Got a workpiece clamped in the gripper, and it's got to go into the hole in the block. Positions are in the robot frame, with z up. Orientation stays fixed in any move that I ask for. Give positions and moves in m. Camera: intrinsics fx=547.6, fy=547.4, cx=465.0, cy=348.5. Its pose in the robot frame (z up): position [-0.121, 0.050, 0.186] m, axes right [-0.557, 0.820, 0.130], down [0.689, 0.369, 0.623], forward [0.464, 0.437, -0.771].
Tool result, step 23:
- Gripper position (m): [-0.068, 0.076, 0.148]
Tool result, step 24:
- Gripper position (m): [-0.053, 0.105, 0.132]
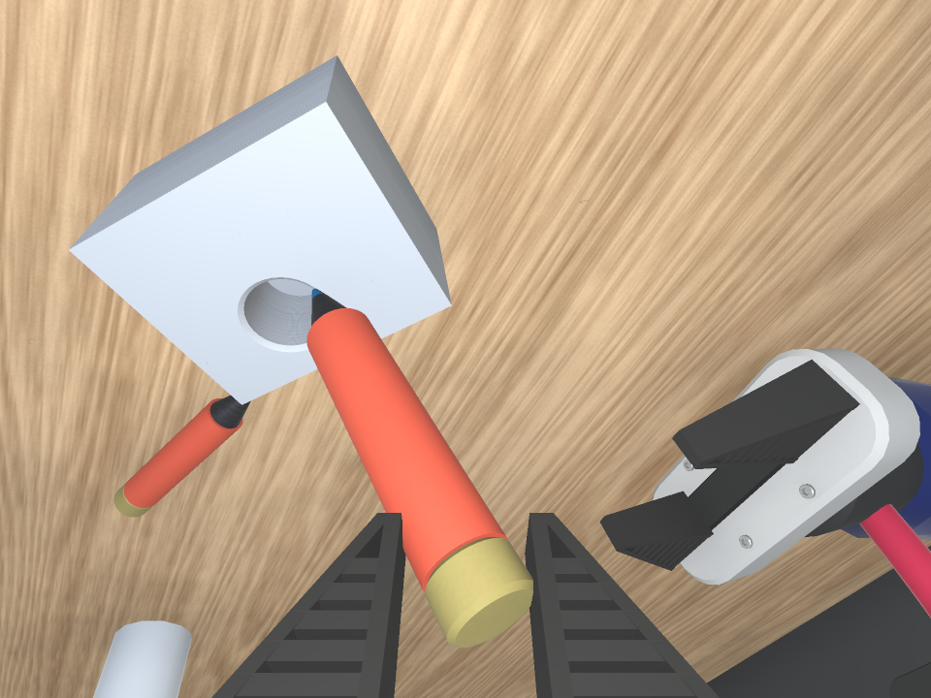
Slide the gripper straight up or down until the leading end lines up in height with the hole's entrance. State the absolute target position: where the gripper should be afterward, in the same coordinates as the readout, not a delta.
[-0.053, 0.105, 0.129]
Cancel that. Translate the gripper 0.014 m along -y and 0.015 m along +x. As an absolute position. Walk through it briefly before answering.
Now at [-0.053, 0.105, 0.132]
Move by [0.015, -0.014, 0.000]
x: -0.053 + 0.015 = -0.038
y: 0.105 - 0.014 = 0.091
z: 0.132 + 0.000 = 0.132
Final answer: [-0.038, 0.091, 0.132]
